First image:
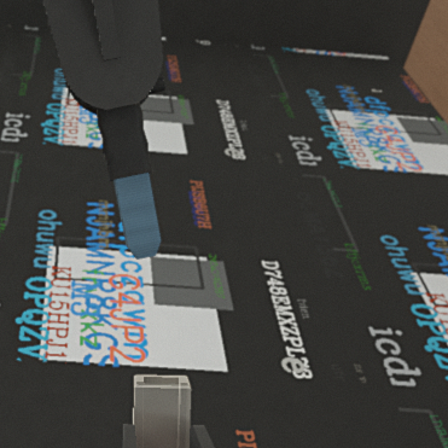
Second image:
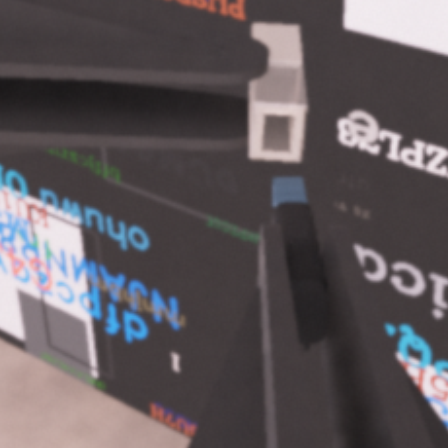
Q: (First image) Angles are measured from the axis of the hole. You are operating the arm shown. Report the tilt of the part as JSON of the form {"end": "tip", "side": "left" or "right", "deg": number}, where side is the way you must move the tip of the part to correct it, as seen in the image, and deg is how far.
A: {"end": "tip", "side": "left", "deg": 11.7}

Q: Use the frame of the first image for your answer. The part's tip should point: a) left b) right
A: a

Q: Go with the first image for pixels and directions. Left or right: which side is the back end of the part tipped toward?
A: Left

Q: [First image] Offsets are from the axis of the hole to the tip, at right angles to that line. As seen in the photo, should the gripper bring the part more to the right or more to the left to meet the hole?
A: It should bring it more to the right.
